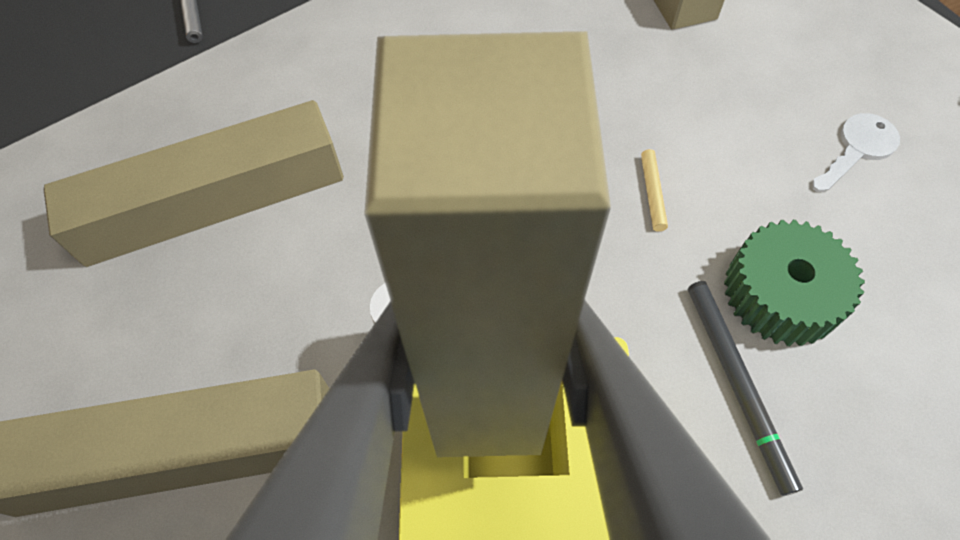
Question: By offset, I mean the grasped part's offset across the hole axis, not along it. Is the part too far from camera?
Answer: No
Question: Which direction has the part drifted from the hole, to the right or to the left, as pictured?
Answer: It has drifted to the left.
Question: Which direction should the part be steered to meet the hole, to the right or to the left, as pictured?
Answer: It should be steered to the right.
